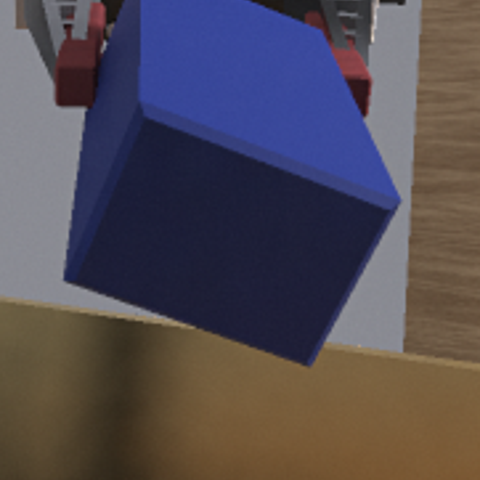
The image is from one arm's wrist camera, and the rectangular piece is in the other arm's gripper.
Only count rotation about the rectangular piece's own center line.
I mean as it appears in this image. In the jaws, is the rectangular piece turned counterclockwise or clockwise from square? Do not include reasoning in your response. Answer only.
Clockwise
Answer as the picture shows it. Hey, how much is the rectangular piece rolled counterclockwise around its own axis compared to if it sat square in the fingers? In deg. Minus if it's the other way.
-20
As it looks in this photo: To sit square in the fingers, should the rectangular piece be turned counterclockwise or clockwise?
Counterclockwise
